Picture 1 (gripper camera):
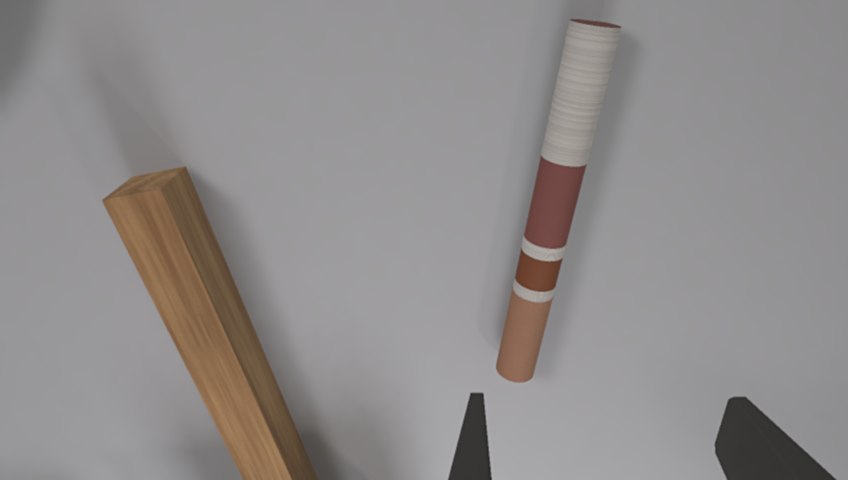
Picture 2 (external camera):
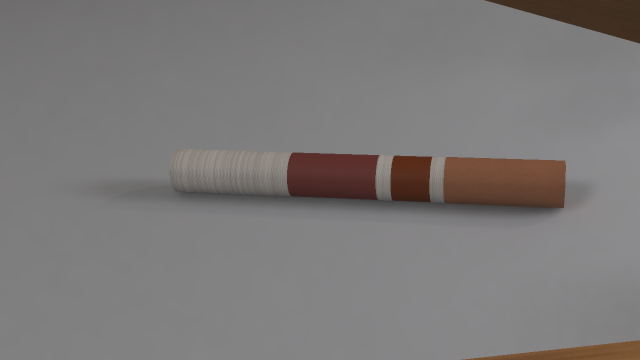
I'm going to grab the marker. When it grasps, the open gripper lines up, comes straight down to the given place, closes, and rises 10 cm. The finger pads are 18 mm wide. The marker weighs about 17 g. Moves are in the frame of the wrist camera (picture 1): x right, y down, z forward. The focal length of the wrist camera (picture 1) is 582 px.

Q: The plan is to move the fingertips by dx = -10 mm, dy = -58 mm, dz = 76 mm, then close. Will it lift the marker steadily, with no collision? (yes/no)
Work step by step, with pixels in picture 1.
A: Open fingertips: (435, 195) and (586, 196)
Their height above the table: 7 mm
Way in: clear.
The fingers overlap it by 9 mm from their tips.
Width at the pads: 16 mm
Once gripped, the pads press on it head-on.
Weight: about 17 g
Center of mass: (548, 223), 11 mm horizontally from the middle of where it's gripped
The pads can hold that.
Answer: yes

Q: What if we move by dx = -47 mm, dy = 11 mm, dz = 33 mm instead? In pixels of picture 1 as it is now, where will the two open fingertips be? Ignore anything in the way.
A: (308, 421) and (498, 424)

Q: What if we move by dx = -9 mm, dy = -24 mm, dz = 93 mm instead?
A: (436, 285) and (577, 286)
